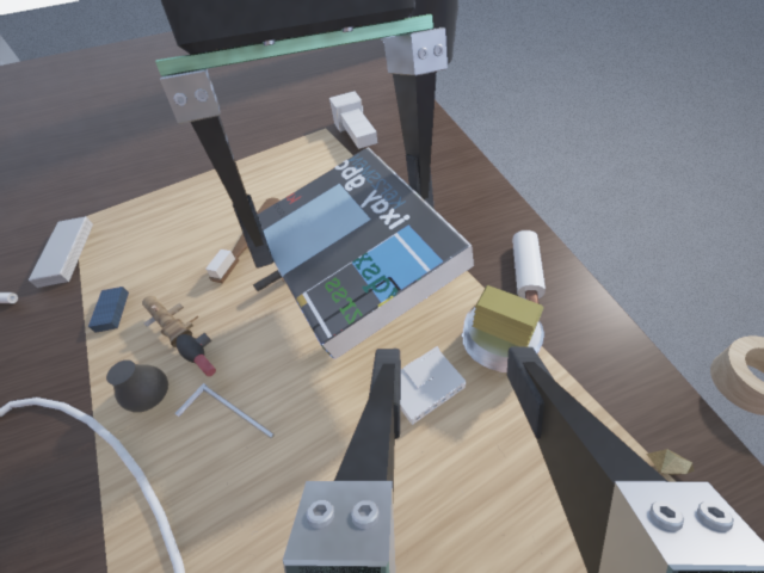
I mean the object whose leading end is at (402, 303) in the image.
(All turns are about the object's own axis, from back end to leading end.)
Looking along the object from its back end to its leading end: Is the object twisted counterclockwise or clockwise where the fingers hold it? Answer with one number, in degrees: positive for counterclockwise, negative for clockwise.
-14

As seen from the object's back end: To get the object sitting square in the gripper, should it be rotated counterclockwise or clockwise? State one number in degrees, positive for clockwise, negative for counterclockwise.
-14

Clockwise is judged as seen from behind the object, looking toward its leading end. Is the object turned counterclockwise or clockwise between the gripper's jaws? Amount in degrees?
14 deg clockwise
